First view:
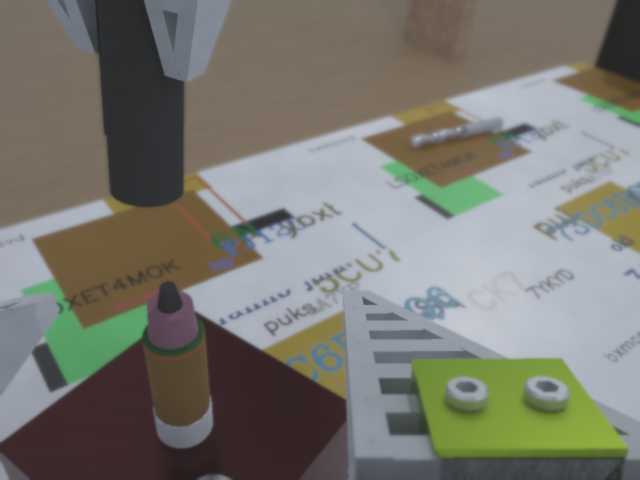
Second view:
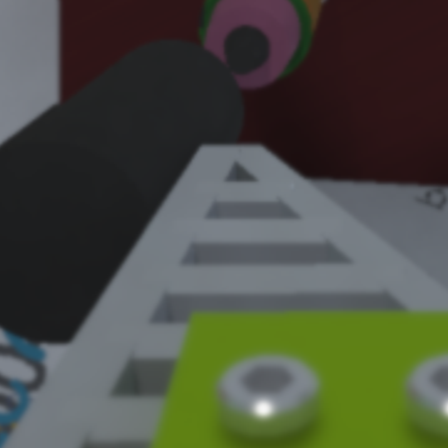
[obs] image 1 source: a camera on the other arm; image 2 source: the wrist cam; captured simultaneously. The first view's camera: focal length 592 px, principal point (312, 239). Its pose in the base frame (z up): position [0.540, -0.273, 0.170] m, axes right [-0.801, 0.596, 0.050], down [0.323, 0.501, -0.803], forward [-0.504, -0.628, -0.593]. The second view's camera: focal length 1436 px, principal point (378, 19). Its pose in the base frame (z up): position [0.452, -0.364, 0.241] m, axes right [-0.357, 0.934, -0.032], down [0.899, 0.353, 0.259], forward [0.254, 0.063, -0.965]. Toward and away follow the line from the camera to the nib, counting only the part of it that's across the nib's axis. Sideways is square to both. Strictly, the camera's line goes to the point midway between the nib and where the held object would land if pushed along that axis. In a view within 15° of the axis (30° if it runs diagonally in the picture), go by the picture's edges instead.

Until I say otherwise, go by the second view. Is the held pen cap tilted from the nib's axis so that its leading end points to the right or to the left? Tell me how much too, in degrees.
Right, 3.4°

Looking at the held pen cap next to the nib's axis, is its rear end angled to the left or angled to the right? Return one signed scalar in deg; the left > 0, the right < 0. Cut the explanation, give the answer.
3.4

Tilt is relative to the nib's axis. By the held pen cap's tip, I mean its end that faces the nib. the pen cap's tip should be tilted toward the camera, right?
yes

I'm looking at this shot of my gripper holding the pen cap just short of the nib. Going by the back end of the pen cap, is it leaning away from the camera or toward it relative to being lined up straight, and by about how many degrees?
Toward the camera, 6.4°
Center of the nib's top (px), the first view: (167, 286)
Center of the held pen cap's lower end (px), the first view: (147, 191)
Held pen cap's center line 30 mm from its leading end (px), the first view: (142, 35)
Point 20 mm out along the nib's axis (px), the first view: (157, 208)
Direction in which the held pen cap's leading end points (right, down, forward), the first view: [-0.11, 0.86, 0.50]
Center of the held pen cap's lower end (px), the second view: (172, 109)
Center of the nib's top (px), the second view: (241, 61)
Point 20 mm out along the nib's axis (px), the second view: (216, 118)
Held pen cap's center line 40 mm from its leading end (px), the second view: (74, 220)
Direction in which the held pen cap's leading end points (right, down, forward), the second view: [0.04, -0.14, 0.99]
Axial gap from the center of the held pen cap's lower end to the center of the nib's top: 22 mm
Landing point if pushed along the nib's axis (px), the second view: (205, 48)
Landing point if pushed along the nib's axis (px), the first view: (158, 275)

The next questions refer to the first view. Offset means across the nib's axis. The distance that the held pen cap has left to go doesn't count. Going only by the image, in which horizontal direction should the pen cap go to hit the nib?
Rightward
